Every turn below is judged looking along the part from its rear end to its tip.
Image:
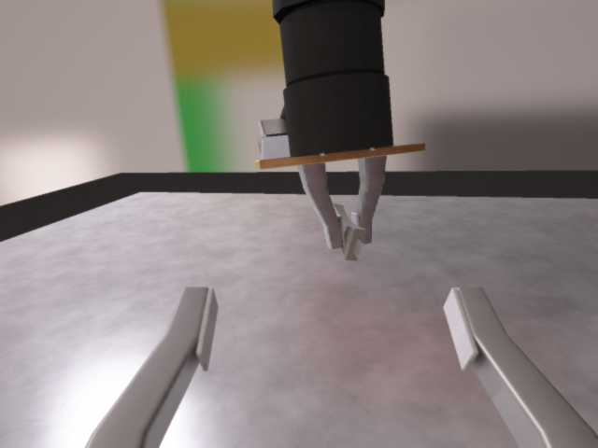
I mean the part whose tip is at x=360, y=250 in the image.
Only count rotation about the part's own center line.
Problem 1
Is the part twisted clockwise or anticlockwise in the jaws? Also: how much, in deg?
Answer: 15° anticlockwise

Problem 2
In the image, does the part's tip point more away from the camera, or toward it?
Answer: Toward
